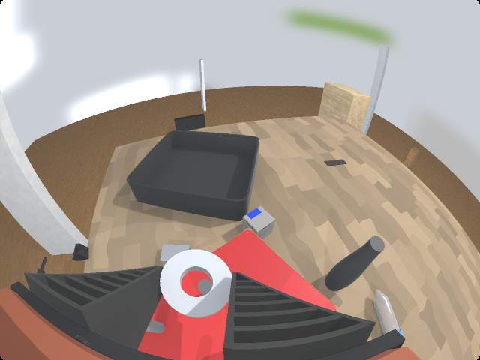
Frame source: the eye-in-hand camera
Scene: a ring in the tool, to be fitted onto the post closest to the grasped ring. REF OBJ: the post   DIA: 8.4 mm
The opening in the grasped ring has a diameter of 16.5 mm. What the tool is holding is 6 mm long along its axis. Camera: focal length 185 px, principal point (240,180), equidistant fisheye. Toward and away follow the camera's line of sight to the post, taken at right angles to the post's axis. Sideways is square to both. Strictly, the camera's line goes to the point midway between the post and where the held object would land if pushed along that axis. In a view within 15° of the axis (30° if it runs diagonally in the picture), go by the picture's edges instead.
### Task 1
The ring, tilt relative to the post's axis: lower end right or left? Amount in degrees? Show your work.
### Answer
Lower end at (196,284)
10 mm back along its center line: (196,279)
If it were straight, that would be at (192,278)
The difference has a component of 2.7 px right
At about 2.03 px/mm, that's 2.7 / 2.03 = 1.3 mm
Its back end leans asin(1.3 / 10) = 7° that way, so its lower end points left
Answer: left, 7°
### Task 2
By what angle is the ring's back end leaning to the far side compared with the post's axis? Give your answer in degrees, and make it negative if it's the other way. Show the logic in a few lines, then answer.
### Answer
Lower end at (196,284)
10 mm back along its center line: (196,279)
If it were straight, that would be at (192,278)
The difference has a component of 1.9 px to the near side
At about 1.93 px/mm, that's 1.9 / 1.93 = 1.0 mm
Its back end leans asin(1.0 / 10) = 6° that way, so its lower end points to the far side
Answer: -6
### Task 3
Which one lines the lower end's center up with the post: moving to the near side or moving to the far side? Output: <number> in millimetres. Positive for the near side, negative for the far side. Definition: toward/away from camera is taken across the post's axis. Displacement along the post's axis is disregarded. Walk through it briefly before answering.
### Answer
Lower end at (196,284), post at (205,285)
Gap along the axis ≈ 11.1 mm
Pushed straight on, it lands at (200,289)
Its miss has a component of 1.1 px to the near side
Scale that way ≈ 1.62 px/mm
Offset = 1.1 / 1.62 = 0.7 mm
Answer: -0.7
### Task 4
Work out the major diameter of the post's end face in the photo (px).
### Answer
14 px
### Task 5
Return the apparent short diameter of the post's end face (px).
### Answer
13 px
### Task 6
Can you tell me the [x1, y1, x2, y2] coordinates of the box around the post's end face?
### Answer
[197, 279, 212, 292]
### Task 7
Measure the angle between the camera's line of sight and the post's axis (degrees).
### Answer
18°
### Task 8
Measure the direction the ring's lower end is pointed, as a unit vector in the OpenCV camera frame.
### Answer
[-0.18, 0.73, 0.66]
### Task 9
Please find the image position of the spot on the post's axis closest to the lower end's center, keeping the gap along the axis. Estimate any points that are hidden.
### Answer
(201,280)
